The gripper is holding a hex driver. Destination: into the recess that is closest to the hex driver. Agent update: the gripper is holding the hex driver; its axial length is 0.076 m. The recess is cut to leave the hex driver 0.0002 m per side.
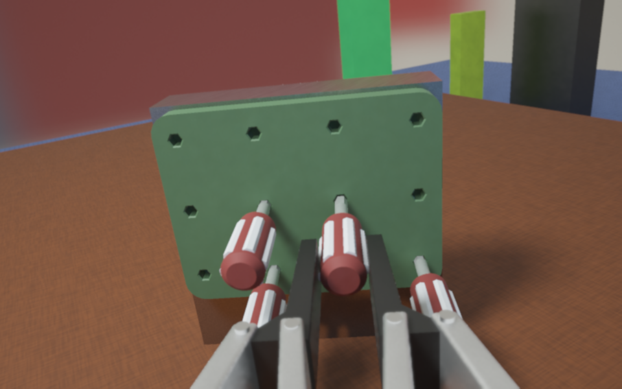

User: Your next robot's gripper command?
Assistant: It's lined up and straight, so push it straight in.
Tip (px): (341, 200)
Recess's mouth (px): (340, 200)
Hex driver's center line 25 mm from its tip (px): (341, 221)
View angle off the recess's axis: 23 deg
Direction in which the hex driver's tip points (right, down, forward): [0.04, -0.38, 0.92]
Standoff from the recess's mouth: 0 mm
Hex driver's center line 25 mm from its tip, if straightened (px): (341, 221)
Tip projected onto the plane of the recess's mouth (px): (341, 200)
